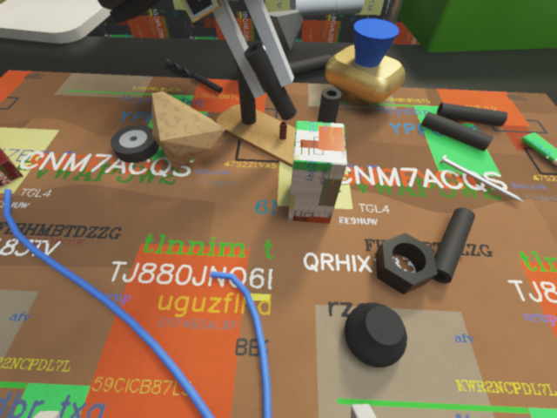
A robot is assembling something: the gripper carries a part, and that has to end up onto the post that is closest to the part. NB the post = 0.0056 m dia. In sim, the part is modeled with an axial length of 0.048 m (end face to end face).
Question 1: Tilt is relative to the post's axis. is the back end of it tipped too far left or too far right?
left

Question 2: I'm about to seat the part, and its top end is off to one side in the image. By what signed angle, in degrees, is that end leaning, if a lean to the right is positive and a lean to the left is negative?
-27.2°

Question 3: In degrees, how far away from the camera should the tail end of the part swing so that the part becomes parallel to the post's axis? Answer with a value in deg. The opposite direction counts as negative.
+3.1

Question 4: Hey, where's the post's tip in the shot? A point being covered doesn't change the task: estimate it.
(283, 123)

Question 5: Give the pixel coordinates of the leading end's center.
(289, 114)

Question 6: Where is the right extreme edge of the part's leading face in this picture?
(296, 111)

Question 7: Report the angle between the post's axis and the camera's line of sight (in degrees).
52.2

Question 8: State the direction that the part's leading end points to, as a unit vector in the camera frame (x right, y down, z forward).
[0.44, 0.51, 0.74]

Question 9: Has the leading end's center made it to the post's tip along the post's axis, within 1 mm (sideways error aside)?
no

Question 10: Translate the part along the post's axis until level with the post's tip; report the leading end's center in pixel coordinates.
(288, 126)
